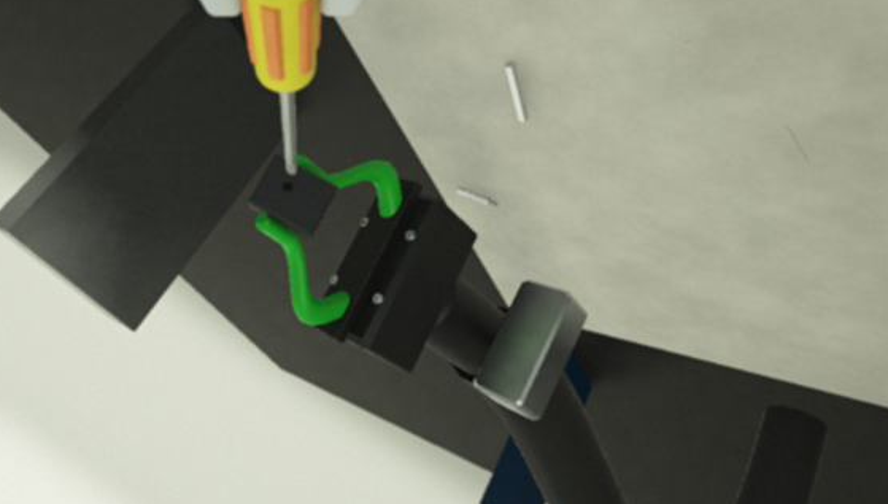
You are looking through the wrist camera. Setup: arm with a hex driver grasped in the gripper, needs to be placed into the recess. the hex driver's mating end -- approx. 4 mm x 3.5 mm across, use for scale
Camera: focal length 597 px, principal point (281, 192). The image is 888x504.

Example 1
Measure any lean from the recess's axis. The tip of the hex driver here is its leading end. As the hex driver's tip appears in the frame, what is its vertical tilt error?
Tip tilted down
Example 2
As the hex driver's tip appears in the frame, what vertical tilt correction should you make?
Tip tilted up
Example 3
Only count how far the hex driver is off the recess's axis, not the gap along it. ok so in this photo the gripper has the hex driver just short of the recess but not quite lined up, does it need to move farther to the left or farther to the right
farther to the left
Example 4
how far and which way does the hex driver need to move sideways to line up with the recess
1 mm left
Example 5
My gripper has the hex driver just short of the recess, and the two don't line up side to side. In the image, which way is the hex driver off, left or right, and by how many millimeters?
Right, 1 mm
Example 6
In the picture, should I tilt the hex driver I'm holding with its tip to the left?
Yes
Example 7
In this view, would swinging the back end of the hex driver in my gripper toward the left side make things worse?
Yes
